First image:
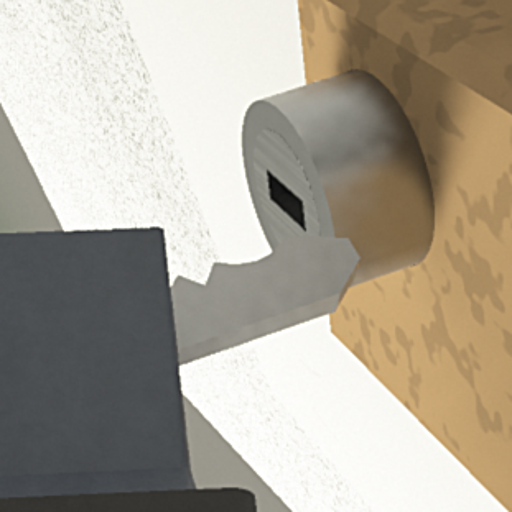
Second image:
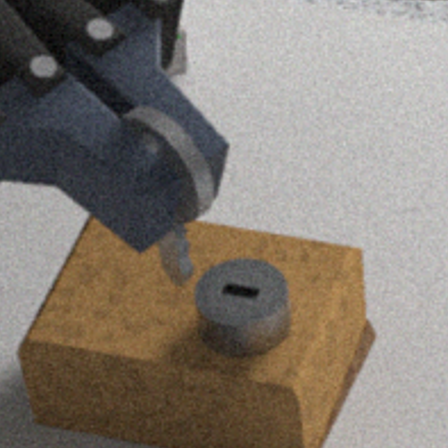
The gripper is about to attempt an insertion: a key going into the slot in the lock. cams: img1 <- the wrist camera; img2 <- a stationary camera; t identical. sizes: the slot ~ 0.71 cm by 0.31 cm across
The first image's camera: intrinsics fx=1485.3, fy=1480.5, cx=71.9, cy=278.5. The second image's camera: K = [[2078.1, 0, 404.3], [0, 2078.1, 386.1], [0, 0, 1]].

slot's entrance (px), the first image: [286, 199]
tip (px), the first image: [351, 257]
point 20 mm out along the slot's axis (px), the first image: [72, 270]
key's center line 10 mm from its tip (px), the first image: [237, 296]
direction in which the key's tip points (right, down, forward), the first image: [0.93, -0.31, 0.20]
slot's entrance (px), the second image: [240, 291]
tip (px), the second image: [180, 281]
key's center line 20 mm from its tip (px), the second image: [168, 205]
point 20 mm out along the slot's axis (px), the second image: [231, 215]
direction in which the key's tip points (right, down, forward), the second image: [0.03, 0.67, 0.74]
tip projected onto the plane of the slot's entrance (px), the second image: [180, 281]
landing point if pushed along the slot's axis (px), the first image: [353, 257]
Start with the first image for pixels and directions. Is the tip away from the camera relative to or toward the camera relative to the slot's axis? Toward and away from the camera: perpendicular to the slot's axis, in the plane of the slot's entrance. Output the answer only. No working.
toward
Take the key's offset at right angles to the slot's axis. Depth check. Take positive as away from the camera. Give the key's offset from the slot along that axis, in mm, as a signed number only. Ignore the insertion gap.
-10.3
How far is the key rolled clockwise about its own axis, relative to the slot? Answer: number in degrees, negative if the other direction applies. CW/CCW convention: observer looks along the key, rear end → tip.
+27
